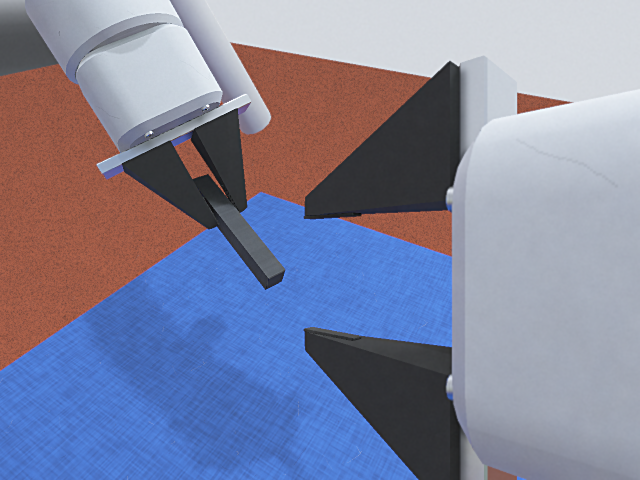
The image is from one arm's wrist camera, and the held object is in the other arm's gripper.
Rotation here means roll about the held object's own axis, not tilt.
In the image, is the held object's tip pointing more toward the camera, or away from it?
toward
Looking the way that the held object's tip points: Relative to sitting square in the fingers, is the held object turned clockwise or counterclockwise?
counterclockwise
